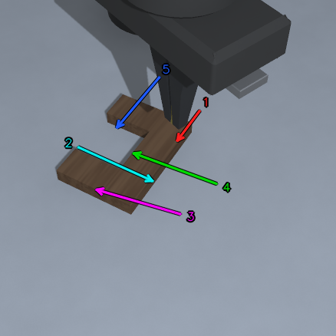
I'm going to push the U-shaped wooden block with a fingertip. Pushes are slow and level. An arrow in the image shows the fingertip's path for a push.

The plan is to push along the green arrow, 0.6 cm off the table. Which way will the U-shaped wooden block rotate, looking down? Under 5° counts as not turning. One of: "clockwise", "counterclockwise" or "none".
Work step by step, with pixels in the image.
The push goes from [216, 183] to [133, 153].
In the image, it goes mostly left.
The center of mass is at [132, 153].
The push's line passes through the center of mass.
Pushing left, through the center of mass, slides it with almost no turn.
Answer: none
